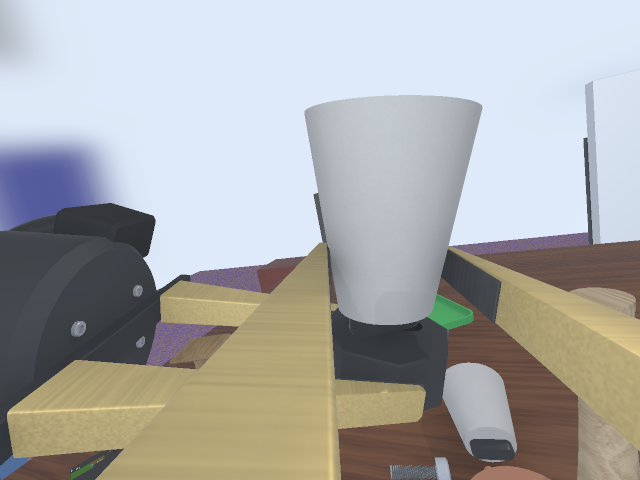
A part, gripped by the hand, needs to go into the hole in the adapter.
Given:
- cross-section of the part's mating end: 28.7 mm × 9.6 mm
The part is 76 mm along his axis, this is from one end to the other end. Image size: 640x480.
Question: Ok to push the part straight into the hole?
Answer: No. Tilt the part's back end 2° right, pivoting on its tip. Turn it 20° clockwise, as seen from its back end. Shift the part 4 mm to the far side. Then guide it straight in.
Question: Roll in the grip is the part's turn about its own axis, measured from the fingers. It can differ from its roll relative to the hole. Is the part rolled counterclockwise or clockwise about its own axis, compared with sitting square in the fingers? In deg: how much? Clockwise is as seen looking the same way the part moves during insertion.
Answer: 20° counterclockwise
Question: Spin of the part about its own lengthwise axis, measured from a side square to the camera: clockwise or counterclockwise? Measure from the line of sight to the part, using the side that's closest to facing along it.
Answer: Counterclockwise
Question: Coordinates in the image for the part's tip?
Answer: [384, 326]
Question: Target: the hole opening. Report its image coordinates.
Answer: [385, 324]
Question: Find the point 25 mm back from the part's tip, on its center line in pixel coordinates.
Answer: [386, 263]
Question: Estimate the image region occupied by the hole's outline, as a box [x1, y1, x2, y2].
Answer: [348, 317, 422, 331]
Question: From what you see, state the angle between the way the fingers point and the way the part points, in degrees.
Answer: 90
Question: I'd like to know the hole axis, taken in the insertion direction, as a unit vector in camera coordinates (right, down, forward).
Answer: [-0.03, 0.98, 0.21]
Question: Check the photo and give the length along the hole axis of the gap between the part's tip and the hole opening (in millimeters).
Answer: 1
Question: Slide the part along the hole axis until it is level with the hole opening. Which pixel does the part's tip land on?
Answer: [384, 329]
